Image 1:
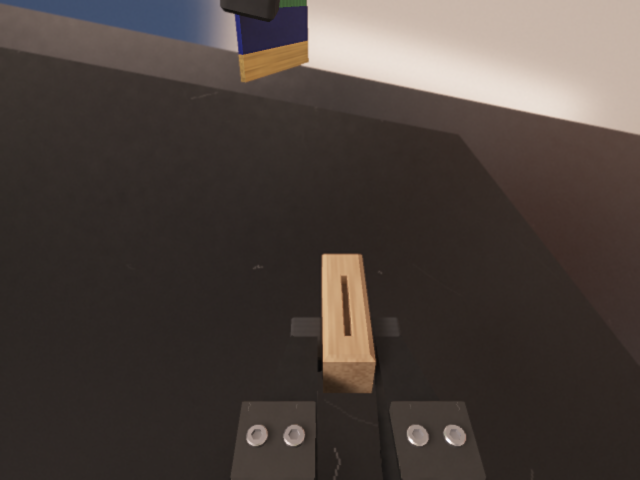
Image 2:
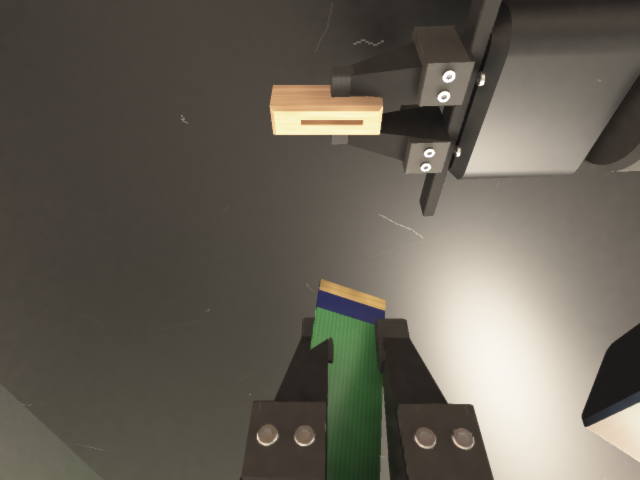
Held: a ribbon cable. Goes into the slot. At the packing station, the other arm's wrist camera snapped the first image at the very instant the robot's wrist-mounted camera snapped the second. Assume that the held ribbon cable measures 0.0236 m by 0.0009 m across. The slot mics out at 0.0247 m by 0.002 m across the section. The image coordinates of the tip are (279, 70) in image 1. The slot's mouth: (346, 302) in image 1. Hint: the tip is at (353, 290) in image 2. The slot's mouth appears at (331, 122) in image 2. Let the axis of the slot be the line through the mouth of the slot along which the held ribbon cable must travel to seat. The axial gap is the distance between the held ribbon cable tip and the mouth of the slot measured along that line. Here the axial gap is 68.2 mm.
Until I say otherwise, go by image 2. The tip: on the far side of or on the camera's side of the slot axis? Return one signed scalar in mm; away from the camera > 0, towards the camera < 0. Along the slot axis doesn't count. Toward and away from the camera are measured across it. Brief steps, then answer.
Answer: Image 2: tip at (353, 290), slot at (331, 122)
Image 1: tip at (279, 70), slot at (346, 302)
Let g be the gap along the axis, d the offset away from image 2's camera, and s the offset to the right in image 2
s ≈ 6.8 mm
In image 2 it looks 52.6 mm out along the axis: 0.59 g + 0.81 d - 0.03 s = 52.6
In image 1 it looks 40.9 mm out along the axis: 0.69 g - 0.09 d - 0.71 s = 40.9
Solving: g = 68.3 mm, d = 15.4 mm
Answer: 15.4
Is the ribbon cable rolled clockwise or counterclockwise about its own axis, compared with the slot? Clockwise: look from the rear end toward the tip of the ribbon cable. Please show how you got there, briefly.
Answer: Across its tip, its midline runs from (320, 279) to (384, 300)
Matched to the slot, that would run from (318, 286) to (389, 293)
So it's rolled about 24° clockwise
Answer: clockwise
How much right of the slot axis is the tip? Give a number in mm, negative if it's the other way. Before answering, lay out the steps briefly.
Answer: Tip at (353, 290), slot at (331, 122)
Gap along the axis ≈ 68.2 mm
Pushed straight in, it lands at (348, 152)
Its miss has a component of 16.5 px right
Scale that way ≈ 2.41 px/mm
Offset = 16.5 / 2.41 = 6.8 mm
Answer: 6.8
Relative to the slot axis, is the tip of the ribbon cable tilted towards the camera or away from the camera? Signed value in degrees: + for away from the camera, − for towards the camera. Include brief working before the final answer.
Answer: Tip at (353, 290)
50 mm back along its center line: (338, 461)
If it were straight, that would be at (359, 462)
The difference has a component of 0.0 px towards the camera
At about 0.68 px/mm, that's 0.0 / 0.68 = 0.0 mm
Its rear end leans asin(0.0 / 50) = 0° that way
Answer: 0
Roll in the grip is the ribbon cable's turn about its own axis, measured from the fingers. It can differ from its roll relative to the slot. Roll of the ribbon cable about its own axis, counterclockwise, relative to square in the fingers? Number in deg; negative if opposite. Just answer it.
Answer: -24
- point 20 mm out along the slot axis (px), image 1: (349, 250)
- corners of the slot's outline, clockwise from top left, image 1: (341, 274), (347, 274), (352, 335), (344, 335)
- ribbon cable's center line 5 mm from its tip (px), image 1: (277, 40)
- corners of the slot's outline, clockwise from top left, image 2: (300, 120), (362, 120), (362, 124), (300, 124)
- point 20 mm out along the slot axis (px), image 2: (331, 155)
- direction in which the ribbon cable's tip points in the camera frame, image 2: [0.12, -0.79, 0.60]
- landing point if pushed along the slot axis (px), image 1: (293, 321)
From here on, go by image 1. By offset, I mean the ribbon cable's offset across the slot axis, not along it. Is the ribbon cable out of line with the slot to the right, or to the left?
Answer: left
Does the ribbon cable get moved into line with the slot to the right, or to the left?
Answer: right
